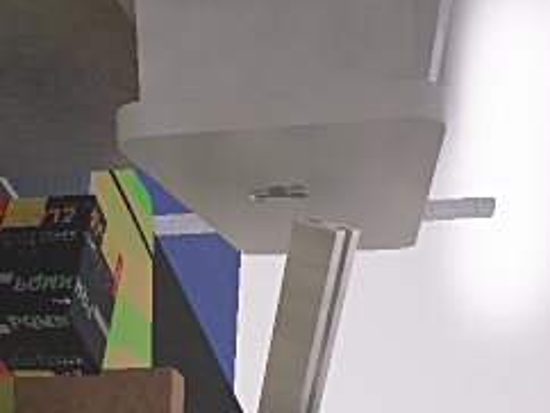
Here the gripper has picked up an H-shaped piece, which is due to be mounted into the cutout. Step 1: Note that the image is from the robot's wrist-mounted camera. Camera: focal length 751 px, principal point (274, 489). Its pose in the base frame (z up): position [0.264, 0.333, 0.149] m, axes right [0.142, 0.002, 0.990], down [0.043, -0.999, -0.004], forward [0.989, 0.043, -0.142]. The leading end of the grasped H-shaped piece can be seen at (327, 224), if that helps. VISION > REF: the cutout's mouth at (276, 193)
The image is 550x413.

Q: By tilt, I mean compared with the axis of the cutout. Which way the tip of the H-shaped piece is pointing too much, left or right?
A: It points too much to the right.
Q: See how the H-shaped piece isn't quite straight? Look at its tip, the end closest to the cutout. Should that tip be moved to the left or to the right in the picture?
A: Left
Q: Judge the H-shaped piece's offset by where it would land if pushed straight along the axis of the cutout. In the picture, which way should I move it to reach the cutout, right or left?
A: left
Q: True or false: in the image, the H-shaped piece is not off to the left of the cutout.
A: True
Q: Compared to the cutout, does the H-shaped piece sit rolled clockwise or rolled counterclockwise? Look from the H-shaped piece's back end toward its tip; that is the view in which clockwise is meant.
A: counterclockwise
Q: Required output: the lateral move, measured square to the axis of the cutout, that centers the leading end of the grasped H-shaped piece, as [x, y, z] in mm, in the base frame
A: [0.9, 0.2, -7.4]
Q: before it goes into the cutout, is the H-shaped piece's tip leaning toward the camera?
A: yes
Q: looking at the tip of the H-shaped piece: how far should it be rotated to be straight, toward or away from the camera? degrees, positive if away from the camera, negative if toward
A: +18°
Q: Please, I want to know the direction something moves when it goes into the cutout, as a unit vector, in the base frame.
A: [-0.20, 0.98, 0.00]
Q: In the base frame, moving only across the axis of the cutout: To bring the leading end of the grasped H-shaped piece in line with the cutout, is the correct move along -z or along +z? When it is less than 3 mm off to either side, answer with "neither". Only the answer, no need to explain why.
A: -z
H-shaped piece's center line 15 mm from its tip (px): (306, 325)
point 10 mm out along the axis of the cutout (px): (278, 263)
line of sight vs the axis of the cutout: 77°
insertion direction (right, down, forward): [-0.03, -0.99, -0.15]
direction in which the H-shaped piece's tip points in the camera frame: [0.18, -0.87, -0.45]
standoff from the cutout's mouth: 5.0 mm
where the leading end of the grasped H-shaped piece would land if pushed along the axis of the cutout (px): (326, 188)
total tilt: 22°
